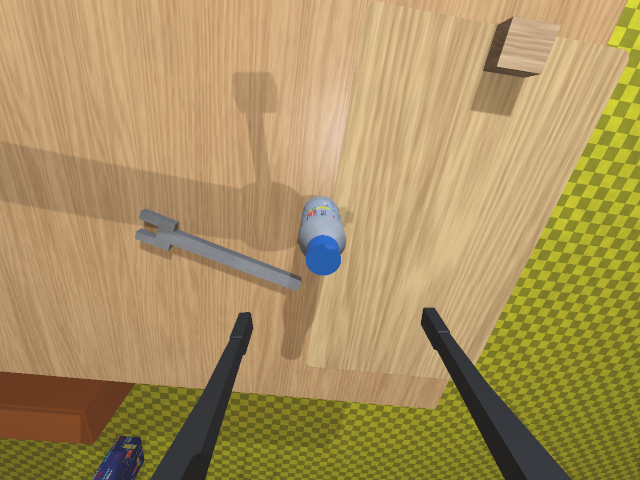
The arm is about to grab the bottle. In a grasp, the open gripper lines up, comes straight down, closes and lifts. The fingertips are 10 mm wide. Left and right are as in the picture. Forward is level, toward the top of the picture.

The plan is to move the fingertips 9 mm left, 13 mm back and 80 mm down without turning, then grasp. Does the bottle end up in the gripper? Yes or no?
No

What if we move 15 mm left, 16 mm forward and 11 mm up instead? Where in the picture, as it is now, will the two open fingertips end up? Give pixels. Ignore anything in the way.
[216, 311] and [406, 306]

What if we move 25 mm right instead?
[294, 320] and [463, 315]

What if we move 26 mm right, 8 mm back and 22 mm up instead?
[295, 360] and [484, 355]

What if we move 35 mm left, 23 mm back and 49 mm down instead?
[224, 302] and [350, 299]

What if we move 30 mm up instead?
[239, 361] and [443, 356]

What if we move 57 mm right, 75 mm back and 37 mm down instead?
[340, 362] and [459, 359]

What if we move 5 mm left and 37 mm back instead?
[249, 366] and [404, 362]

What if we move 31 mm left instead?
[199, 321] and [368, 316]
